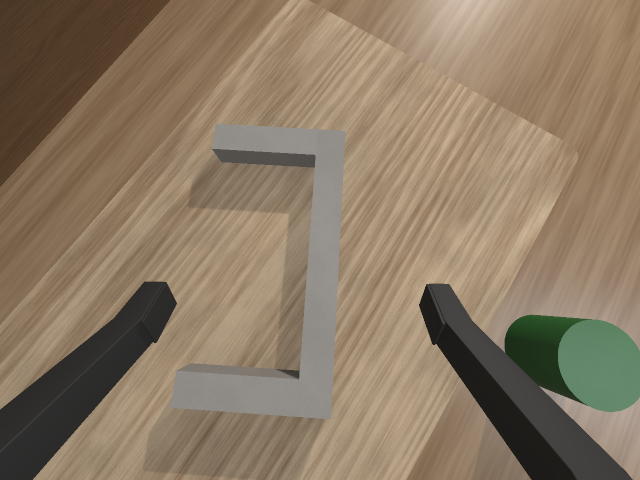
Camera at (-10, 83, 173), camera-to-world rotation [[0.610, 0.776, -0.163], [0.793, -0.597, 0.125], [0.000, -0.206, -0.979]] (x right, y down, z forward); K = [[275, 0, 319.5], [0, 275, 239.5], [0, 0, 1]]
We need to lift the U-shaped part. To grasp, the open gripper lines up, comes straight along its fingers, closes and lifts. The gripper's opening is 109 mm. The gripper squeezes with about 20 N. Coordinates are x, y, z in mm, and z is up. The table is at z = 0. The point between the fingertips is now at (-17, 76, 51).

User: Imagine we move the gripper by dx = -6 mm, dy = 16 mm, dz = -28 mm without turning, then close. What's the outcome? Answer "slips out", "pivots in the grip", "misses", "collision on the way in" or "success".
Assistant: slips out

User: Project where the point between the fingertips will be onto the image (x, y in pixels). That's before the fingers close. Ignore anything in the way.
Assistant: (317, 267)

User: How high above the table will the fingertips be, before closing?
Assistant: 22 mm
